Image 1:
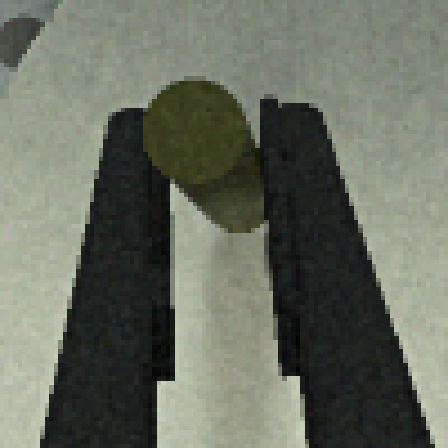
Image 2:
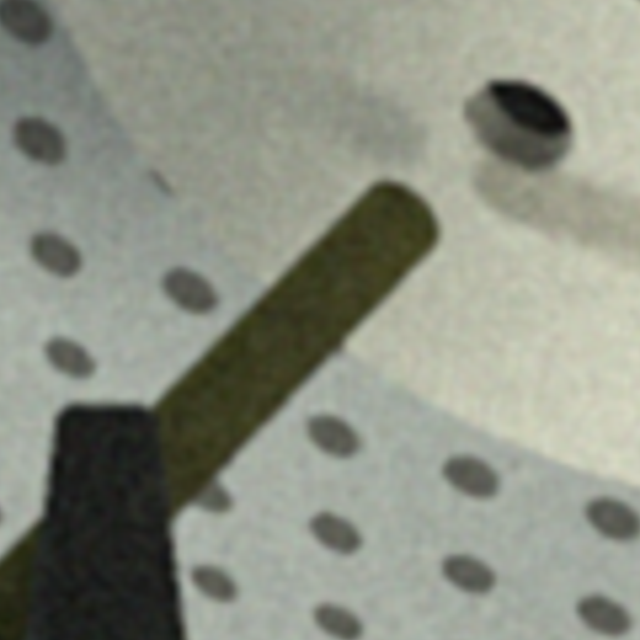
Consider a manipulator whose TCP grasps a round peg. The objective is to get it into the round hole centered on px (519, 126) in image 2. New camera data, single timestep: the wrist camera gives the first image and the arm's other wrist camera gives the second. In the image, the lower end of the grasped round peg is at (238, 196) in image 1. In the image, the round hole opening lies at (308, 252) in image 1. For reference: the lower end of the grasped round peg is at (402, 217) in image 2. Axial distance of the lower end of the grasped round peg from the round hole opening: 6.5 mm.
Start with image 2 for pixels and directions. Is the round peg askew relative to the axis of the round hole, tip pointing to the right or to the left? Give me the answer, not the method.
Right
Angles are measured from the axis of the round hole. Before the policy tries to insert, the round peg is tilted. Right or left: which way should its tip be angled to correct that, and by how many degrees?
Left, 11 degrees
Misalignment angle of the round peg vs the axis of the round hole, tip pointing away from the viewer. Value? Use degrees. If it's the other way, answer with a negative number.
-3
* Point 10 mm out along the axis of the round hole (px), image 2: (469, 215)
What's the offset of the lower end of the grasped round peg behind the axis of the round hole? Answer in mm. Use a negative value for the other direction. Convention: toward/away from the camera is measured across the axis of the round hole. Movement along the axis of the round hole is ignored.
7.2
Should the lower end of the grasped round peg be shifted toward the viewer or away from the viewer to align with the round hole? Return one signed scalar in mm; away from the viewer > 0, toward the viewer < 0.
-7.2
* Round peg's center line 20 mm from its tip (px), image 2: (237, 385)
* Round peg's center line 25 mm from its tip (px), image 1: (223, 173)
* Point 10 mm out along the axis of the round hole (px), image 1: (306, 270)
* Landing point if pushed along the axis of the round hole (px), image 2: (435, 161)
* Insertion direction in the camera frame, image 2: [0.44, -0.69, 0.58]
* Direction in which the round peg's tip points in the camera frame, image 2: [0.61, -0.61, 0.51]
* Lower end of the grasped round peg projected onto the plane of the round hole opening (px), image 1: (241, 187)
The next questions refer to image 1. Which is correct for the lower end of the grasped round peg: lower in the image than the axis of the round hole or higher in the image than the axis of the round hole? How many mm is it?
Higher, 5.7 mm
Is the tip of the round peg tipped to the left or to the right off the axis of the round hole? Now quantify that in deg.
0°
